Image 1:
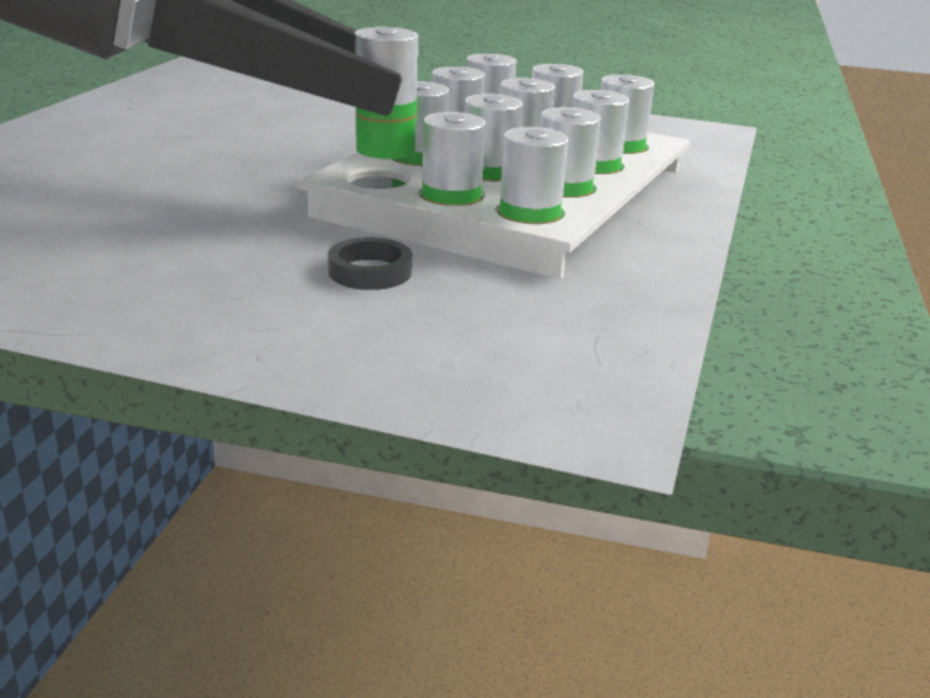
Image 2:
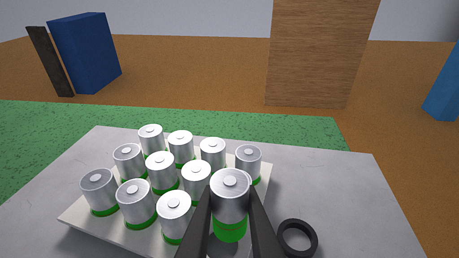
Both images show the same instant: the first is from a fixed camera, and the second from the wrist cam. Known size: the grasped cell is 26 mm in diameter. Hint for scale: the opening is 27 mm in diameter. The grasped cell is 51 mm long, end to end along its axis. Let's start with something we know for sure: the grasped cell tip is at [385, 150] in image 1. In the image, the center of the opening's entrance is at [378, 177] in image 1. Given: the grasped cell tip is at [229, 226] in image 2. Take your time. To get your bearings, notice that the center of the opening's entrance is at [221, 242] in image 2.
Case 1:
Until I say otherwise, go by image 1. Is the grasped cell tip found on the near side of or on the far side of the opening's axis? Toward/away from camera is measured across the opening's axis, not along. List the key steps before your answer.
Image 1: leading end at [385, 150], opening at [378, 177]
Image 2: leading end at [229, 226], opening at [221, 242]
Let g be the gap along the axis, d the offset away from image 1's camera, and s the offset to the right in image 1
s ≈ 3.2 mm
In image 1 it looks 11.8 mm out along the axis: 0.94 g + 0.33 d = 11.8
In image 2 it looks 7.1 mm across the axis (right is positive): -0.99 d - 0.14 s = 7.1
Solving: g = 15.2 mm, d = -7.6 mm
Final answer: Near side
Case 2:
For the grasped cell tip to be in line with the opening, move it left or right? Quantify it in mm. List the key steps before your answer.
Leading end at [385, 150], opening at [378, 177]
Gap along the axis ≈ 15.2 mm
Pushed straight in, it lands at [385, 183]
Its miss has a component of 7.1 px right
Scale that way ≈ 2.24 px/mm
Offset = 7.1 / 2.24 = 3.2 mm
Final answer: Left, 3.2 mm
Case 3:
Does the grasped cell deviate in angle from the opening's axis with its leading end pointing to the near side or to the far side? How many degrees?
0°
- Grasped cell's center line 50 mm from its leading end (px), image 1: [386, 32]
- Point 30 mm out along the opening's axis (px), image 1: [378, 111]
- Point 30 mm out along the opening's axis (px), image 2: [220, 220]
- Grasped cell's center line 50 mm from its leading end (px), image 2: [229, 181]
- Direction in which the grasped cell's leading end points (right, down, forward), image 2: [0.00, 0.83, 0.56]
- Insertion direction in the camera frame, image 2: [0.00, 0.83, 0.56]
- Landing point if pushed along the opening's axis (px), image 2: [229, 237]
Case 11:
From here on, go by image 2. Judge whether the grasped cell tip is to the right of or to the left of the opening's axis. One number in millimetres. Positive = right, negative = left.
7.0
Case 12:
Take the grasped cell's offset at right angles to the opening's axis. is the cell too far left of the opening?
no
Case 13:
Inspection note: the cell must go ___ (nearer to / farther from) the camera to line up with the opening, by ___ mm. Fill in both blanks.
Nearer to, 4.4 mm
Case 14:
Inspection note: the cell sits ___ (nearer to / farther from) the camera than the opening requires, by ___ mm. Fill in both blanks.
Farther from, 4.4 mm
